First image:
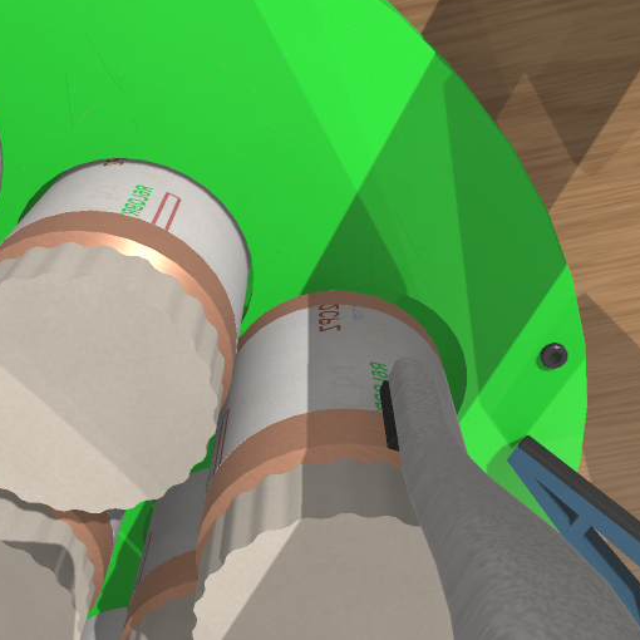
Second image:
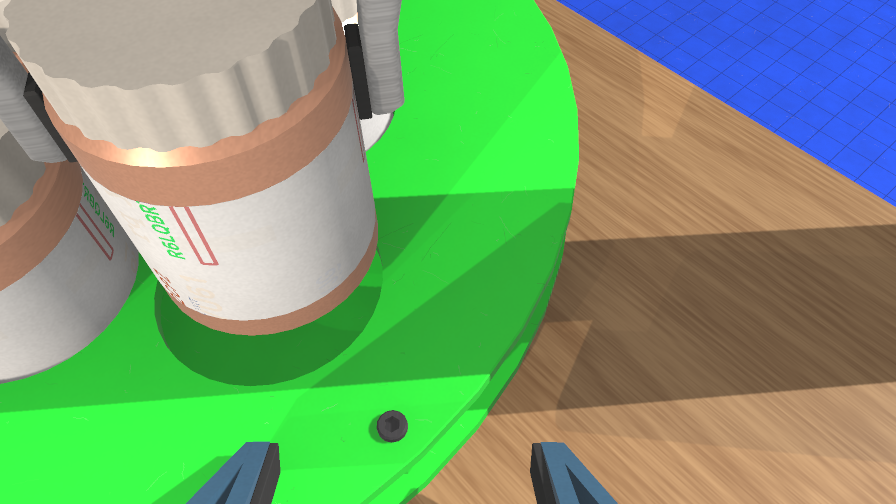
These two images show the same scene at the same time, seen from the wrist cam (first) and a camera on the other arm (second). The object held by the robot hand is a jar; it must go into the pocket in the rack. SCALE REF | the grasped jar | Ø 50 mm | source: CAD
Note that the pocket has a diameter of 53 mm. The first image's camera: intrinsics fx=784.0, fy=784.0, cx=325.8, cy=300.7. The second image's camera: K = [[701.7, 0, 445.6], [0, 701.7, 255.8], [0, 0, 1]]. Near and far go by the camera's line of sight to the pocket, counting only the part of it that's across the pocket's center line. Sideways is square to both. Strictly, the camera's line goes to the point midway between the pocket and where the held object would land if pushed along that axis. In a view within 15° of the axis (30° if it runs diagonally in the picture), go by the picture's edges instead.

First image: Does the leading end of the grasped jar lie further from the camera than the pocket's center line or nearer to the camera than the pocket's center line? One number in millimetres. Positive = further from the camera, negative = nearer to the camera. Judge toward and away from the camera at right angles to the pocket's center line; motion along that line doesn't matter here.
-4.5
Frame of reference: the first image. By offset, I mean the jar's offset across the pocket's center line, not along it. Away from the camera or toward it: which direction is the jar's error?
Toward the camera.
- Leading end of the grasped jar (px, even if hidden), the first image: (334, 383)
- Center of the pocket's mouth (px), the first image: (356, 385)
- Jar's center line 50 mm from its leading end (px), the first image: (342, 540)
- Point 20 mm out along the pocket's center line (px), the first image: (361, 436)
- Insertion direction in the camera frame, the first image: [-0.02, -0.46, 0.89]
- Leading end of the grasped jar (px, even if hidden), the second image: (271, 243)
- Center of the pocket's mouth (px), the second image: (269, 280)
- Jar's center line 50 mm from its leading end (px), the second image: (206, 78)
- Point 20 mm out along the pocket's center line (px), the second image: (247, 229)
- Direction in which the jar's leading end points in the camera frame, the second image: [0.02, 0.56, 0.83]
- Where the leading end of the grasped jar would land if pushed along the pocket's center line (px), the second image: (276, 256)
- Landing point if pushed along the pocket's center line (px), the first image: (334, 371)
